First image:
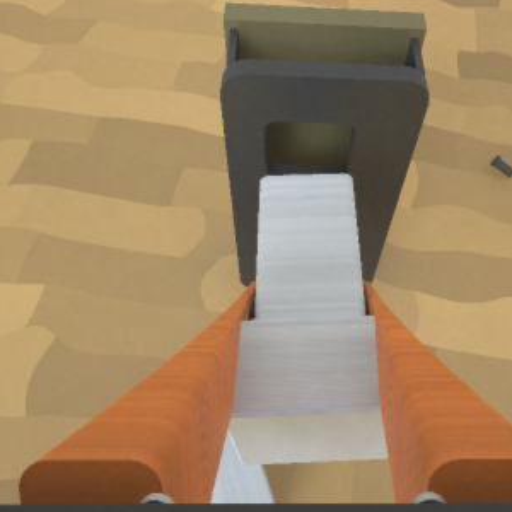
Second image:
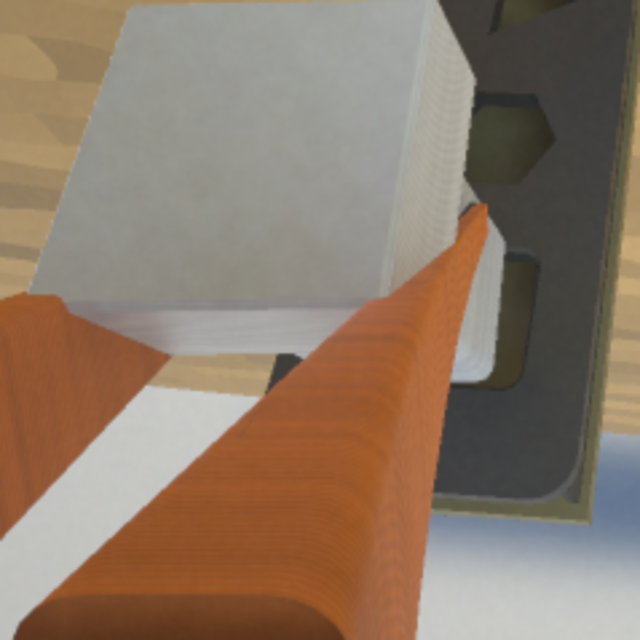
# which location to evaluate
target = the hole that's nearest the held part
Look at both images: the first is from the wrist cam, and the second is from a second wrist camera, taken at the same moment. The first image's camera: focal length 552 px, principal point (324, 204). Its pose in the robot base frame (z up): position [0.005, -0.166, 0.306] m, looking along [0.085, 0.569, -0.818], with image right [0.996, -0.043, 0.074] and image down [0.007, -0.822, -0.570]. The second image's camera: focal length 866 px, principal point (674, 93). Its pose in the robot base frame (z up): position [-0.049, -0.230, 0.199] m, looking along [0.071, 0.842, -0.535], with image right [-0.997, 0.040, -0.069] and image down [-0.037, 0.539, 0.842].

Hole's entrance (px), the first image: (308, 153)
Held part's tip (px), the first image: (307, 202)
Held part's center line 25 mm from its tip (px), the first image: (308, 259)
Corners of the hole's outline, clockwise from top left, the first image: (265, 122), (355, 126), (345, 180), (266, 177)
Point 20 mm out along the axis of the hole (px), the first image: (308, 192)
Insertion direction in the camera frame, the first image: [-0.02, -0.82, 0.57]
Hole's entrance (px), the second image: (461, 313)
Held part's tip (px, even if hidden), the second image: (426, 305)
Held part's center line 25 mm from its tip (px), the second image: (388, 271)
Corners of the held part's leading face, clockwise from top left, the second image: (369, 239), (502, 237), (489, 377), (345, 378)
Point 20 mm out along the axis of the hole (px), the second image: (441, 285)
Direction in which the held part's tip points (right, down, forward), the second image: [0.04, 0.48, 0.88]
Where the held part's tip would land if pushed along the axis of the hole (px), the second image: (458, 346)
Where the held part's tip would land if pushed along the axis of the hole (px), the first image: (307, 139)
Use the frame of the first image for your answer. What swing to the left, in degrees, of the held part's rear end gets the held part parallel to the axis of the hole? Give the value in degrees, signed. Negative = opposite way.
1
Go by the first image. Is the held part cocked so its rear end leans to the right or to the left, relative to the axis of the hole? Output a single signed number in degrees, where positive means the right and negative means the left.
1
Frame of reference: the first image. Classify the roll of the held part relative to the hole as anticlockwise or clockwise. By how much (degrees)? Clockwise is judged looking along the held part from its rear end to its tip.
4° anticlockwise
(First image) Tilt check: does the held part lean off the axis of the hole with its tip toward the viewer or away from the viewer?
Away
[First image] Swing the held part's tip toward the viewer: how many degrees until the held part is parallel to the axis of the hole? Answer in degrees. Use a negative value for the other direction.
4
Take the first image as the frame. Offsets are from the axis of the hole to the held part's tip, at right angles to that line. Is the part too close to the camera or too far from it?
Too close
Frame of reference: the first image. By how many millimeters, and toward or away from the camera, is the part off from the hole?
8.4 mm toward the camera.
